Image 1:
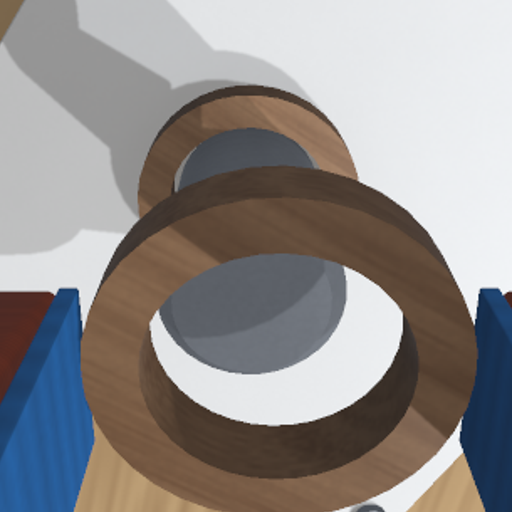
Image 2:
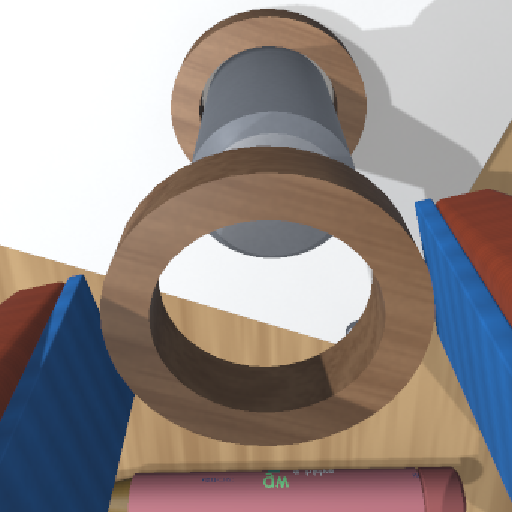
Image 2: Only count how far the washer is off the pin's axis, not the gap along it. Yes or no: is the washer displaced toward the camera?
No
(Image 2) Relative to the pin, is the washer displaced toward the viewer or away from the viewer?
Away from the viewer
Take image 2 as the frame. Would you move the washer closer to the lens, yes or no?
Yes
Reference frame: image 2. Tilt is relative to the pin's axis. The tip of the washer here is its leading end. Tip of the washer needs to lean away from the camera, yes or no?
No
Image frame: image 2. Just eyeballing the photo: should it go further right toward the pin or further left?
It should go further right.
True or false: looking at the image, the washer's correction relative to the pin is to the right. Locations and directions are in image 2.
True
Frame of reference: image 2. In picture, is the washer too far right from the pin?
No
